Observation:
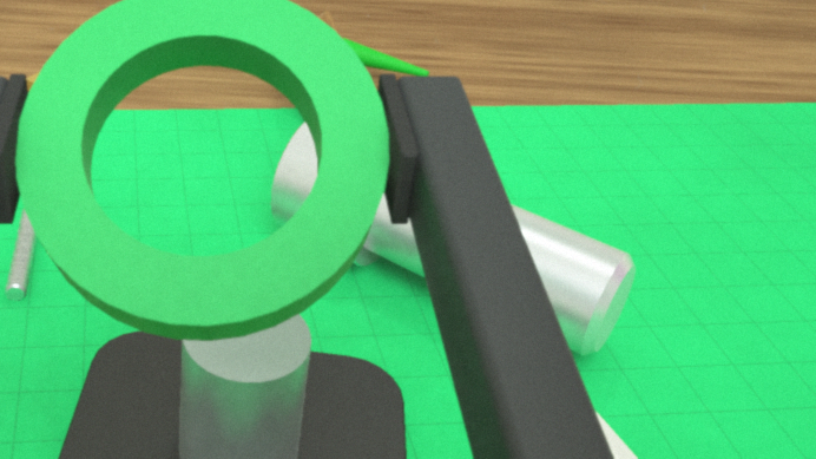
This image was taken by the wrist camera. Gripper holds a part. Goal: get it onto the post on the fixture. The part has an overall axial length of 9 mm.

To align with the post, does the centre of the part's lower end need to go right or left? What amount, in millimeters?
right, 8.5 mm
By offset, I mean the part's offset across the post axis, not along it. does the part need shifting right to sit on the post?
yes
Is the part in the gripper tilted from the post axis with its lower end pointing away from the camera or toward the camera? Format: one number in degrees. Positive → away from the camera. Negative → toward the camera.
35
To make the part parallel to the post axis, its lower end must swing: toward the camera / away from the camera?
toward
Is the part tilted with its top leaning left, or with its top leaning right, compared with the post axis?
left
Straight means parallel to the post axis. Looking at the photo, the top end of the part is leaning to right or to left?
left
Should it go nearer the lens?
No
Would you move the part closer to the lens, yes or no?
No
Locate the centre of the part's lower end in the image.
[203, 165]
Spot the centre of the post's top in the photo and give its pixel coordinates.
[246, 334]
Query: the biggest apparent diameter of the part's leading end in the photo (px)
350 px
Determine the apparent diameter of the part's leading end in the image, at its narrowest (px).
323 px
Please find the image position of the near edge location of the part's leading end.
[195, 341]
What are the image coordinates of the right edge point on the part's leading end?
[379, 174]
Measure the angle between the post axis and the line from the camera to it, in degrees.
47°
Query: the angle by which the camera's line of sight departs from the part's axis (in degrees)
22°
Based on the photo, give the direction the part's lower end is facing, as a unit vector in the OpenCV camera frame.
[0.03, 0.42, 0.91]
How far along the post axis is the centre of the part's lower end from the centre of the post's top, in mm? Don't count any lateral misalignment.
46.7 mm
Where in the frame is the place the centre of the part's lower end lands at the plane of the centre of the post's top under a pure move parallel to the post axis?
[194, 400]
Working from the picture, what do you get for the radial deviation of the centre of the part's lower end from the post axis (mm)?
18.7 mm
